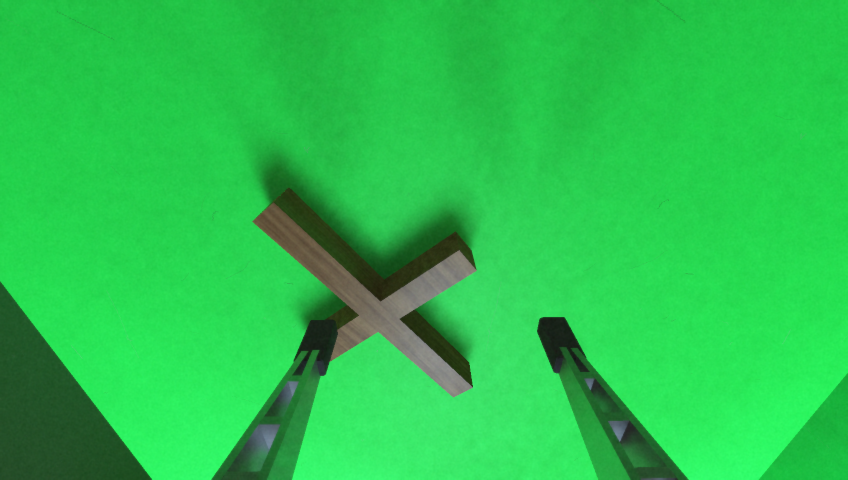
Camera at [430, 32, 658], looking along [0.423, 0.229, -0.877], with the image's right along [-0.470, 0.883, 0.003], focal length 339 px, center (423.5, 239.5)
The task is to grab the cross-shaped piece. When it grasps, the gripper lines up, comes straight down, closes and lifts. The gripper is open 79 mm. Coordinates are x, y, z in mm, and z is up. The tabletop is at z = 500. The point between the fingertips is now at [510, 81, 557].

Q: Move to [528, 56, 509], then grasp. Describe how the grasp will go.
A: A finger hits the cross-shaped piece on the way in.

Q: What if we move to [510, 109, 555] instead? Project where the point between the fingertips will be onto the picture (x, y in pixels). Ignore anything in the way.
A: [494, 345]

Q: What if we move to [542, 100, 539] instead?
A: [437, 357]
